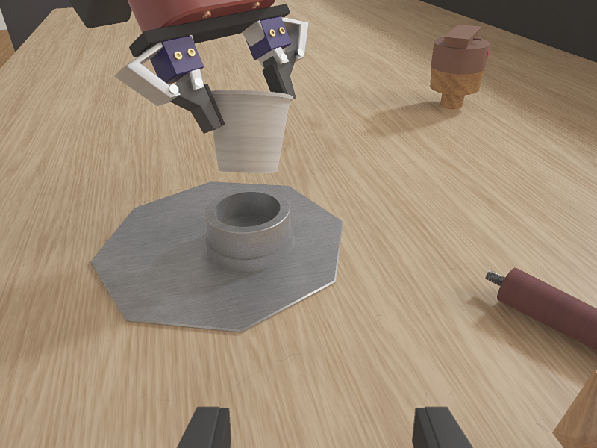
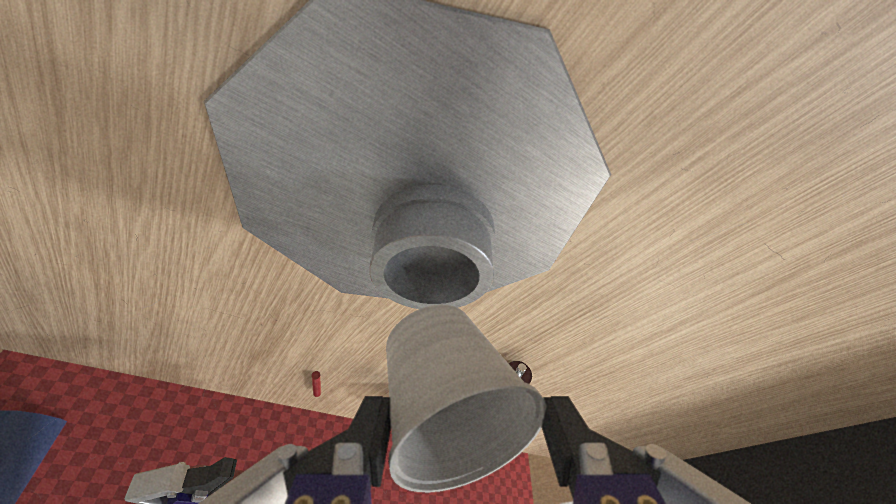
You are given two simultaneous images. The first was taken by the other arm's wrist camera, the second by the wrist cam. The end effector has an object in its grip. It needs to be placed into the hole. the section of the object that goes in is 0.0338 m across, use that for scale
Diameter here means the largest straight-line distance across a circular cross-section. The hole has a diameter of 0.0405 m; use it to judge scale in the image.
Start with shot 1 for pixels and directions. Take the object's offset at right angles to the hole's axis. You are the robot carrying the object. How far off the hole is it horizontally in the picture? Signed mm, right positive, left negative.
+2 mm
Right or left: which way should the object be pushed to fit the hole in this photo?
It should be pushed to the left.
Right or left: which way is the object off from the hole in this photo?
It's off to the right.
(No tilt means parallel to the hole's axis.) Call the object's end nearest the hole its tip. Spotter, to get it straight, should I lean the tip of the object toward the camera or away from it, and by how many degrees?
Away from the camera, 24°
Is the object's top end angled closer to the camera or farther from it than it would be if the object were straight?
It's angled farther from the camera.
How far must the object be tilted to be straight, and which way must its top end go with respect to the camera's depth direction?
24 degrees, top end toward the camera
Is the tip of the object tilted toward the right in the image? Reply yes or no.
no
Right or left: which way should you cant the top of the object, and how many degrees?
Left, 6 degrees
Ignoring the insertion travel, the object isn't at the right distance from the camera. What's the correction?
Move it farther from the camera.
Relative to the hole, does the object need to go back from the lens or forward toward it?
Back from the lens, 2 mm.
